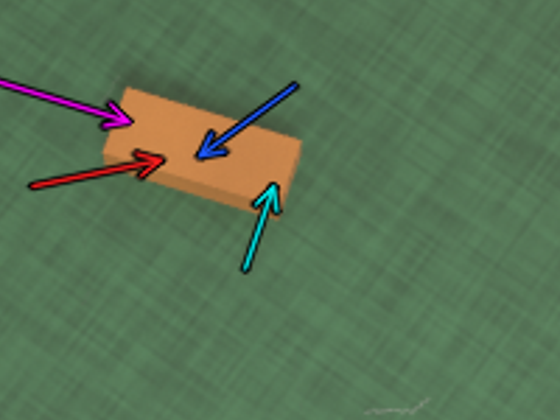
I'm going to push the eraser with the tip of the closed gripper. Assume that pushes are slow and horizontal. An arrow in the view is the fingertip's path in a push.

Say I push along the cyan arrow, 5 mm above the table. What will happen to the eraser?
It slides, and turns counterclockwise by about 30° (seen from above).
